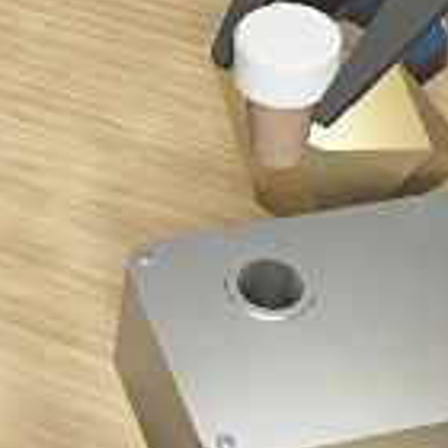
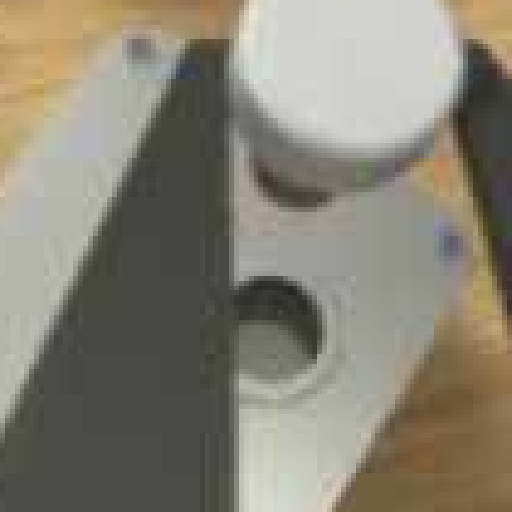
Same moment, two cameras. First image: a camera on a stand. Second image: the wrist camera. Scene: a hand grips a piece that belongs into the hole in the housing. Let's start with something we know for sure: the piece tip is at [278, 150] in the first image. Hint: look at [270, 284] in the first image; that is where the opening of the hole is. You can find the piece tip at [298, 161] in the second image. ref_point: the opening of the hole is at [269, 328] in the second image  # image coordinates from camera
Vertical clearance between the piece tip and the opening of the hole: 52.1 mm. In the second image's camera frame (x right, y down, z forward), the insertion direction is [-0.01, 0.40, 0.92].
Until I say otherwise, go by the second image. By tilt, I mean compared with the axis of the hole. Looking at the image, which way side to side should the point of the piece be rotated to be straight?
Right
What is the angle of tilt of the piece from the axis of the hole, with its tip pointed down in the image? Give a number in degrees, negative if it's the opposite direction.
+0.6
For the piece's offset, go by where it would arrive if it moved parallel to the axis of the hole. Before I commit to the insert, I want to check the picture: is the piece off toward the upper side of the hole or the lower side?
It's off toward the upper side in the picture.
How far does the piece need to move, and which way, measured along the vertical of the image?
9 mm toward the bottom
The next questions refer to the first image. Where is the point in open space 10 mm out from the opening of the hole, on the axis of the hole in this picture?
[276, 257]
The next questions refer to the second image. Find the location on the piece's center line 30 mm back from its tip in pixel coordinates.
[348, 59]
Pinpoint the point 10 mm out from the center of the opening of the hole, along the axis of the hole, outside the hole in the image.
[273, 313]
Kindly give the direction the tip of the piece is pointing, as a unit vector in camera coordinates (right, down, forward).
[-0.11, 0.41, 0.91]
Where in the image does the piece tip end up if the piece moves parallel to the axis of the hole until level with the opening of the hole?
[275, 272]
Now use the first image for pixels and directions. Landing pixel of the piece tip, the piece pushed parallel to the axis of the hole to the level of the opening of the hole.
[245, 301]
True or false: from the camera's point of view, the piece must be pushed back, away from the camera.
True
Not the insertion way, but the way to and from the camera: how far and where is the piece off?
7 mm too close to the camera
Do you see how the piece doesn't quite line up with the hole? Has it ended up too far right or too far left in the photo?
It's ended up too far left.
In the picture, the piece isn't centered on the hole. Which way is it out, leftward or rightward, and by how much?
Leftward, 5 mm
